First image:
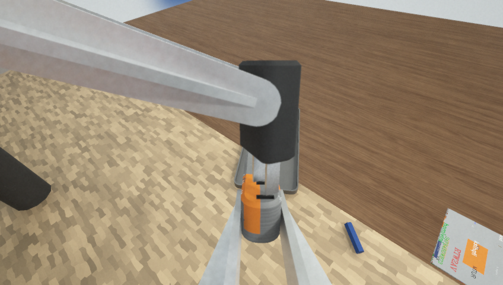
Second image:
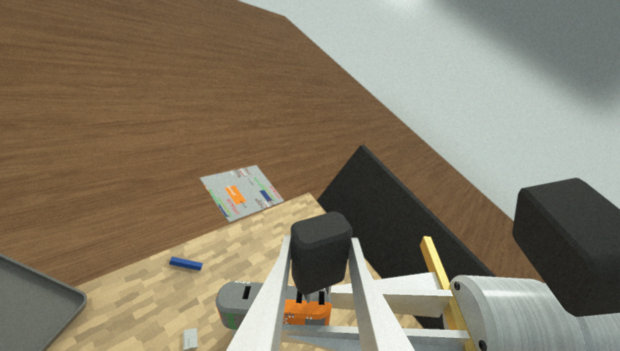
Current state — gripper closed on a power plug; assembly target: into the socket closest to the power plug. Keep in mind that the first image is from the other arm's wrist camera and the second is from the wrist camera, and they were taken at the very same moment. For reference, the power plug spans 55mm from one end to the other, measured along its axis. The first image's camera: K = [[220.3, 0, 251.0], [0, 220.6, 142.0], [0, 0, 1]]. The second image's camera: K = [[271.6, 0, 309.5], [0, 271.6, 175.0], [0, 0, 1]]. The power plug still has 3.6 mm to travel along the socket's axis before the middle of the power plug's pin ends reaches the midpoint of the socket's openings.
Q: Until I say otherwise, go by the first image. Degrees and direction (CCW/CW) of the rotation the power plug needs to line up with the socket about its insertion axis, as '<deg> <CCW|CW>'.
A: 26 CW
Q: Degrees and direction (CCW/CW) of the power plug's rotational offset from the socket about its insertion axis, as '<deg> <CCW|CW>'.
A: 26 CCW
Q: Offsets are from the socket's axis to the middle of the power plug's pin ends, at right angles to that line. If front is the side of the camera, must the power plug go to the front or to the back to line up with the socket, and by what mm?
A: To the back, 3.4 mm.
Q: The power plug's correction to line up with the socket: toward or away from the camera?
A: Away
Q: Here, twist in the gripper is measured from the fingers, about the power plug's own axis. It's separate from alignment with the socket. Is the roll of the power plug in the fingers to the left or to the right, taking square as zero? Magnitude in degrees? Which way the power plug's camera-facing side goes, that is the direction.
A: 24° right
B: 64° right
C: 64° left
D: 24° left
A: A
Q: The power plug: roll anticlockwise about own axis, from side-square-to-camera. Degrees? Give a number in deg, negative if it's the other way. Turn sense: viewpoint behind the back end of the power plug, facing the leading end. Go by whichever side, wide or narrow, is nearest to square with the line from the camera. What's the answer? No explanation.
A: 29
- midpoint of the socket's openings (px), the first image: (264, 189)
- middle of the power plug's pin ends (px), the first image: (264, 186)
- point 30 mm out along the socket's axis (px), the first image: (266, 130)
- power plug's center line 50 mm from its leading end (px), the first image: (267, 74)
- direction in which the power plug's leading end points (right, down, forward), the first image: [0.00, 0.94, 0.34]
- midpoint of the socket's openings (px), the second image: (310, 297)
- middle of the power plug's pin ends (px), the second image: (316, 294)
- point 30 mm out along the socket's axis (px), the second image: (312, 265)
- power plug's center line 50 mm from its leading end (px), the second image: (321, 234)
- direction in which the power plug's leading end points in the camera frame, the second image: [-0.03, 0.80, 0.59]
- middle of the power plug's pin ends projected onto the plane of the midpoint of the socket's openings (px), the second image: (316, 297)
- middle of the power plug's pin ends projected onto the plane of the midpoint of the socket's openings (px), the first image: (264, 193)
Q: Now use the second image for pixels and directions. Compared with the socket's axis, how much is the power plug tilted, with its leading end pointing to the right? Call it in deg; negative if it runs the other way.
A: 0
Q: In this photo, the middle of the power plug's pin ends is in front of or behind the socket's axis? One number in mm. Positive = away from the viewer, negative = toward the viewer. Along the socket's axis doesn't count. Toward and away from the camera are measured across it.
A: -0.1
